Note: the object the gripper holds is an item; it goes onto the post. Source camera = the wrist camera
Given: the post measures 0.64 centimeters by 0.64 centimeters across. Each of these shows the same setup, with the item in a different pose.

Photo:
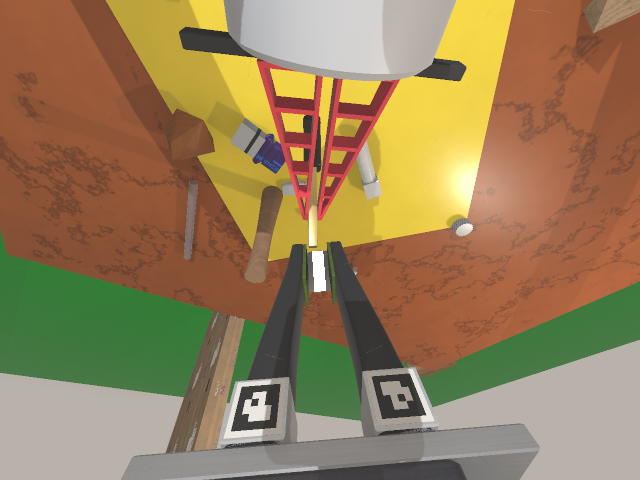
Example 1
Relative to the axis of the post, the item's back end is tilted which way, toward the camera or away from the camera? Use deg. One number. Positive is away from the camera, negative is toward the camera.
1

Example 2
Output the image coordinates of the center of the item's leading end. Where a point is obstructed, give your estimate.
[317, 252]

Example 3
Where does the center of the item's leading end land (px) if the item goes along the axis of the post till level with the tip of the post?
[317, 247]

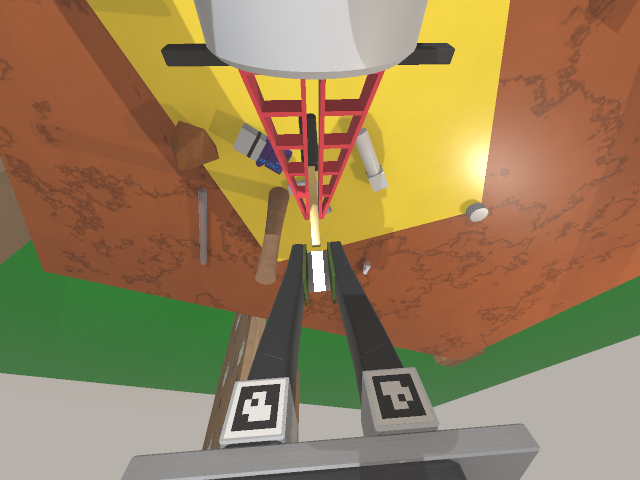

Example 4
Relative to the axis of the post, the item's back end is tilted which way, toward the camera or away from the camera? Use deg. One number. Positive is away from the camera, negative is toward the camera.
0

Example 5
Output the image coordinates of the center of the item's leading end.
[317, 252]

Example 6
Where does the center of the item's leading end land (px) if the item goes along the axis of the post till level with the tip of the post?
[316, 246]

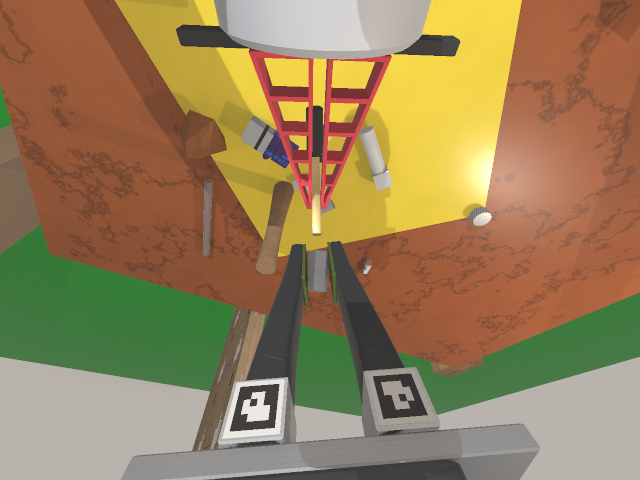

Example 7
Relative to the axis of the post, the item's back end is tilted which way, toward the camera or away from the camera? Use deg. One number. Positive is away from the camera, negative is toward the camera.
-1

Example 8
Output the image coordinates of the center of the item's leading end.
[319, 252]

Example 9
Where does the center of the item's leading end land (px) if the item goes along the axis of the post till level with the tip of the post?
[318, 234]

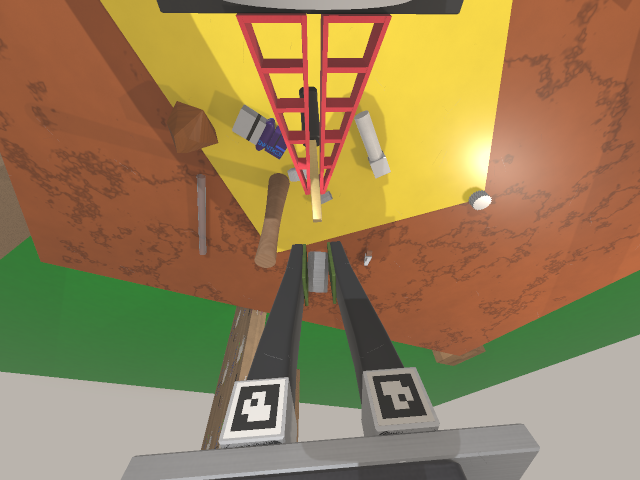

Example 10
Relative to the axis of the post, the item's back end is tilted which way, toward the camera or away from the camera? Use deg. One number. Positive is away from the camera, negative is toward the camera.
5

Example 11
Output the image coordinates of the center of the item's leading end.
[318, 252]

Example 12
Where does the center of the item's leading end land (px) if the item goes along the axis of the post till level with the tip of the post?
[316, 224]

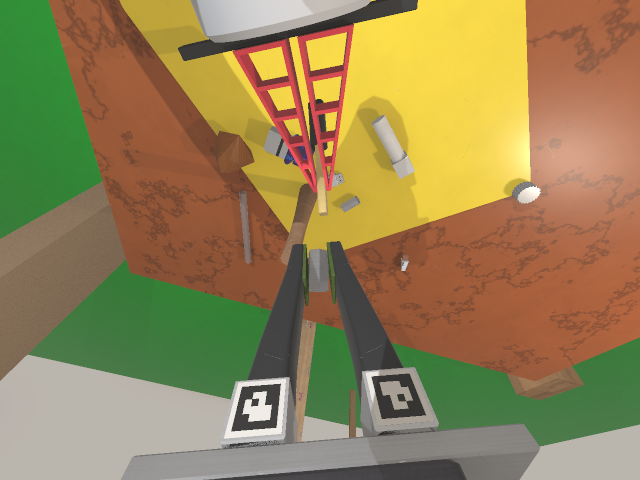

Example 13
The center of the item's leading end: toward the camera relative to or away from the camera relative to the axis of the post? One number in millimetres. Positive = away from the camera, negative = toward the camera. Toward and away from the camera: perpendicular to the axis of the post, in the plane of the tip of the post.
-2.8

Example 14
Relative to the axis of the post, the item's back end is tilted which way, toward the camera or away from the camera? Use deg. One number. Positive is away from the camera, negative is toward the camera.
-3

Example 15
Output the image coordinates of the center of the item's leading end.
[318, 251]

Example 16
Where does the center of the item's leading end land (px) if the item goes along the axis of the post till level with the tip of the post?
[316, 213]

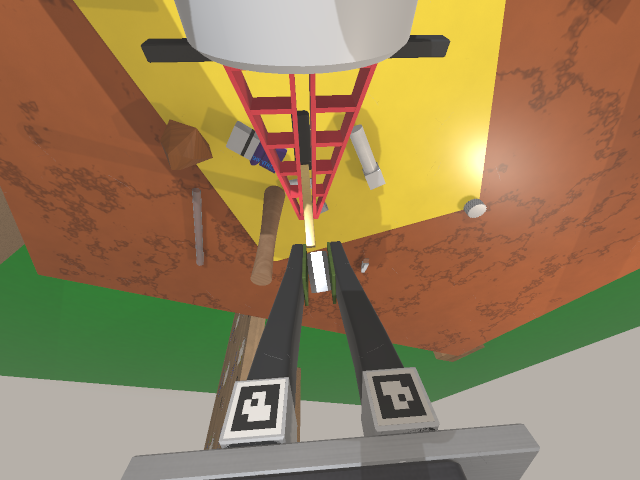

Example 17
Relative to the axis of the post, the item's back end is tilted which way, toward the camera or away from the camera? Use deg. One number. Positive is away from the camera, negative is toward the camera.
3

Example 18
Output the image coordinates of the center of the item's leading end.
[315, 252]

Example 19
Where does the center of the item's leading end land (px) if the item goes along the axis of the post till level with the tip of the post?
[315, 247]

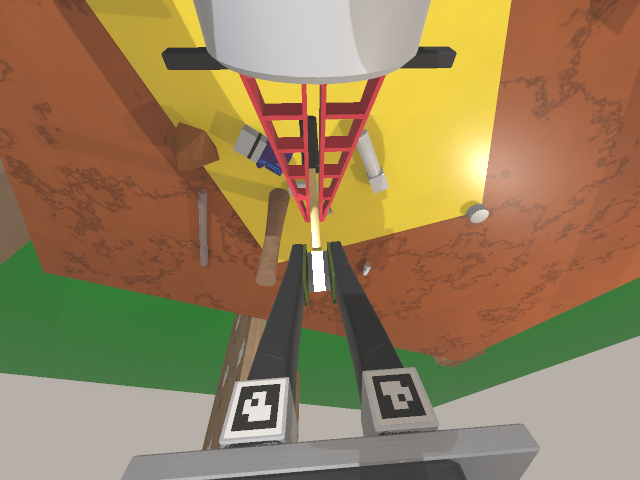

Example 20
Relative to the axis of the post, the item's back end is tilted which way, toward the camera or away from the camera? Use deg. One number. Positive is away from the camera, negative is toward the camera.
0

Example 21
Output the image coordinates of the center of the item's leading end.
[317, 252]

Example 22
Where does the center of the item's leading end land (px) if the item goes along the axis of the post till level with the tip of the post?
[316, 249]

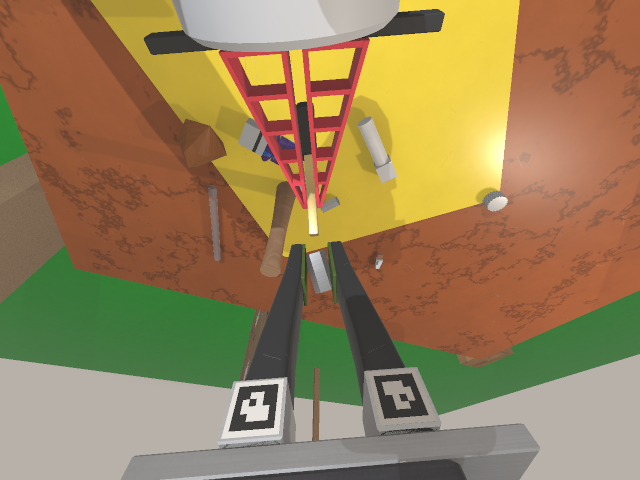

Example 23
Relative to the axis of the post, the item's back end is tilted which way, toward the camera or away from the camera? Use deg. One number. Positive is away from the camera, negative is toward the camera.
7

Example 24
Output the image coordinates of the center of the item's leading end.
[314, 253]

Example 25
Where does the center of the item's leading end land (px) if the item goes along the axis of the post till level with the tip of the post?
[312, 236]
